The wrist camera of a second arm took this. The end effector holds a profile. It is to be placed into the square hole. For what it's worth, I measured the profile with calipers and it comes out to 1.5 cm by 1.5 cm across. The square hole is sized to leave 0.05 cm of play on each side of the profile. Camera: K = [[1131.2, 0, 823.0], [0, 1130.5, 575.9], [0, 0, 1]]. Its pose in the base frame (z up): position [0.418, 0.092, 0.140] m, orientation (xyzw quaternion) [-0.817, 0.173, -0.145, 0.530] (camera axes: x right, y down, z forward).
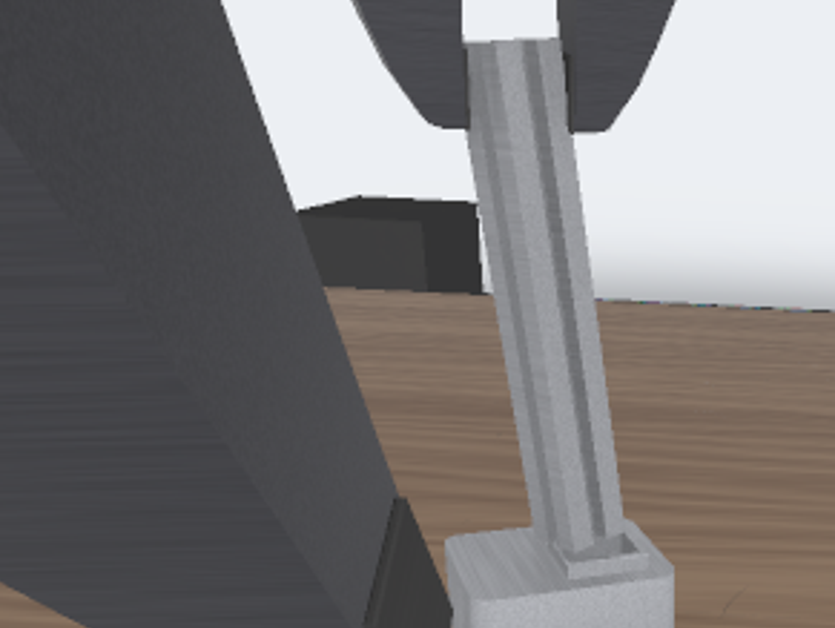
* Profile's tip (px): [580, 534]
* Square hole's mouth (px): [598, 543]
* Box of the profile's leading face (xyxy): [535, 516, 625, 553]
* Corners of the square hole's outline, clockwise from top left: [557, 536], [620, 529], [640, 551], [574, 559]
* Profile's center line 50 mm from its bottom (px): [548, 324]
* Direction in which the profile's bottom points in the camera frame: [0.04, 0.90, 0.44]
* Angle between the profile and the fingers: 9°
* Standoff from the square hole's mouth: 5.0 mm
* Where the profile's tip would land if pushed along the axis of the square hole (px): [581, 553]
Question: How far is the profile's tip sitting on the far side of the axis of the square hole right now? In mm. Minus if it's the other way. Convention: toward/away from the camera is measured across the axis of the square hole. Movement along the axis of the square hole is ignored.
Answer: -6.0
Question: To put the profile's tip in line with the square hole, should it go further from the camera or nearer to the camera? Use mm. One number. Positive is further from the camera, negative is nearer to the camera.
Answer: 6.0
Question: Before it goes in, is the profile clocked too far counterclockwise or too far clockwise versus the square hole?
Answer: counterclockwise
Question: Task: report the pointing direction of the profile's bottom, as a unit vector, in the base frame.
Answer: [0.11, 0.01, -0.99]
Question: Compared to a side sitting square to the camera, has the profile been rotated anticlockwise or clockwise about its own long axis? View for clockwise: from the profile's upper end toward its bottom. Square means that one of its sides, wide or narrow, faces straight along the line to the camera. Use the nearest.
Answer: Anticlockwise
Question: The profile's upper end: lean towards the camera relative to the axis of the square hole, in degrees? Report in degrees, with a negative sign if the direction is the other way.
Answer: 2
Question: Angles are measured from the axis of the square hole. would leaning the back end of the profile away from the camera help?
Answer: yes
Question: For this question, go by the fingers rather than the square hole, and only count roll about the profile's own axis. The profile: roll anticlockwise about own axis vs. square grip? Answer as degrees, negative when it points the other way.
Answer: 23
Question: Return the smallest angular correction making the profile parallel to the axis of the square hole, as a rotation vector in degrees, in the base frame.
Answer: [0, 6, 0]
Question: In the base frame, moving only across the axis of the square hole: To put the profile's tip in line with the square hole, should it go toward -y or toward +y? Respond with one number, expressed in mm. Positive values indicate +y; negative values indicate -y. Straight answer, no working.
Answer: 4.7
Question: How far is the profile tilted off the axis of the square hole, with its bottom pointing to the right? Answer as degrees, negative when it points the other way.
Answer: 6
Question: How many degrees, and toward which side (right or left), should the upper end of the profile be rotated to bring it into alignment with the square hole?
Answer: 6° to the right
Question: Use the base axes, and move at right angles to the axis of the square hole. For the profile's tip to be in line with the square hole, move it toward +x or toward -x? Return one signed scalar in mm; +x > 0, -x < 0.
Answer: 5.6
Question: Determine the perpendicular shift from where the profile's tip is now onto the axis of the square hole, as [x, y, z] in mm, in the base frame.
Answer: [5.6, 4.7, 0.0]
